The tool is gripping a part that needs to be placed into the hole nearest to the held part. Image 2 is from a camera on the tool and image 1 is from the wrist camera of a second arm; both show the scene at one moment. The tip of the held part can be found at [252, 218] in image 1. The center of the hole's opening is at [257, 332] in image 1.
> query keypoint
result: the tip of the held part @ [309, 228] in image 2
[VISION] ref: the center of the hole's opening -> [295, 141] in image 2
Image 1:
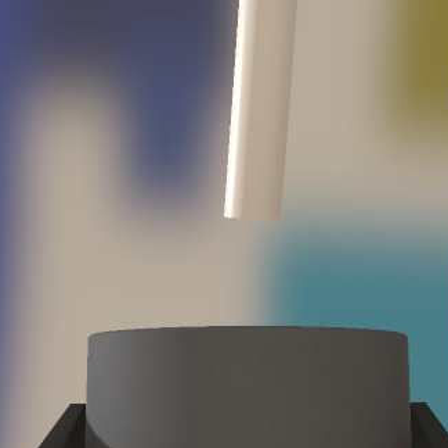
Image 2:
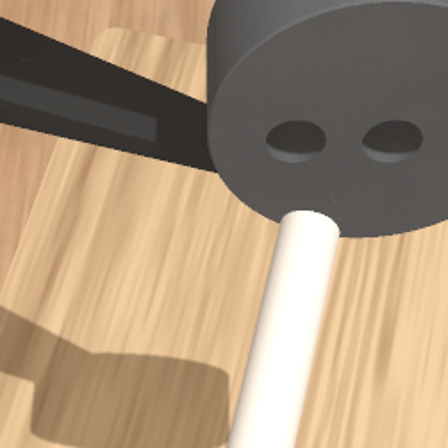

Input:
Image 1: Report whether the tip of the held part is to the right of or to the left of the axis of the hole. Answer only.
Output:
left
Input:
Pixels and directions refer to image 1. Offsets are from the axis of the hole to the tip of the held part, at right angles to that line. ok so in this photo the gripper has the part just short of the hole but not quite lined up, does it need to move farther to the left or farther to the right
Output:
farther to the right
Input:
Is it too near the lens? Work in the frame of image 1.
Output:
No
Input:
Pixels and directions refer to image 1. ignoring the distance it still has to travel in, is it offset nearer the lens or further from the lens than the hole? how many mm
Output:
further from the lens, 1.5 mm
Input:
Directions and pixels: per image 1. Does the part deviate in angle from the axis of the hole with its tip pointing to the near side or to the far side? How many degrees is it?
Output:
far side, 13 degrees
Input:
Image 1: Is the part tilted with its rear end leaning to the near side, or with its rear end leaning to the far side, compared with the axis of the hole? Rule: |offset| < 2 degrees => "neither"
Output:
near side
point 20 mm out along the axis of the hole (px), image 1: [257, 222]
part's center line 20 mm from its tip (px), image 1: [260, 109]
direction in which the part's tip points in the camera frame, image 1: [-0.07, 0.99, 0.07]
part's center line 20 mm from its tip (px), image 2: [287, 326]
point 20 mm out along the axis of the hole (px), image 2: [300, 227]
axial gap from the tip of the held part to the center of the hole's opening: 21.1 mm
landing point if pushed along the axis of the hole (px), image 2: [304, 138]
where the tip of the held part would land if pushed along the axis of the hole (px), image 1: [252, 332]
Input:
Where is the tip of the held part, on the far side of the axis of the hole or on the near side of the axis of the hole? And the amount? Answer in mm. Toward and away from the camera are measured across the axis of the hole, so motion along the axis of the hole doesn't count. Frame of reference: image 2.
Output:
near side, 0.7 mm
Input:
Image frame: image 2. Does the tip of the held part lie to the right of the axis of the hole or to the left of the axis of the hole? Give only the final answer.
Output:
right
